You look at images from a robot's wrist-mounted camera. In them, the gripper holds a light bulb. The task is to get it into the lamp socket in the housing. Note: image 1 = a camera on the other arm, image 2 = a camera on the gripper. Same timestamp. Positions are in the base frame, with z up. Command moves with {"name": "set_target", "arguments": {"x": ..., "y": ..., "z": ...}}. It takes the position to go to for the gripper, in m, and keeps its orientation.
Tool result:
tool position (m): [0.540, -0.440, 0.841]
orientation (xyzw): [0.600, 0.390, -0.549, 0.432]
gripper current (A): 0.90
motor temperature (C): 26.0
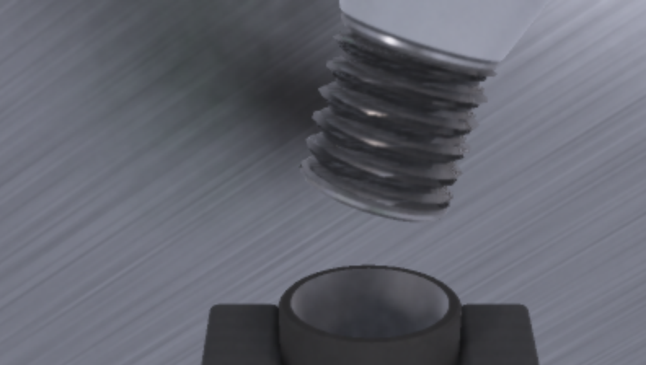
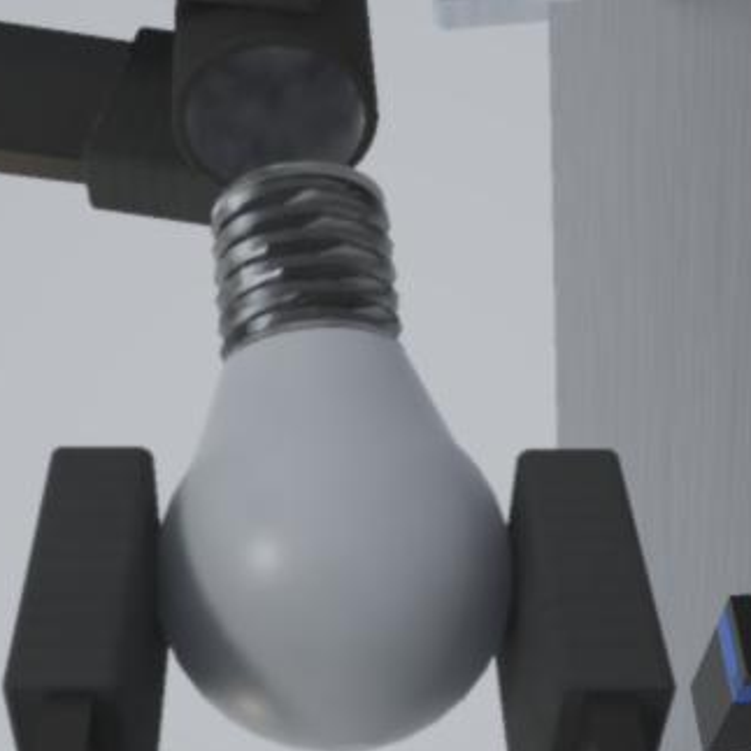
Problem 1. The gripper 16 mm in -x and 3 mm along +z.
{"name": "set_target", "arguments": {"x": 0.524, "y": -0.440, "z": 0.844}}
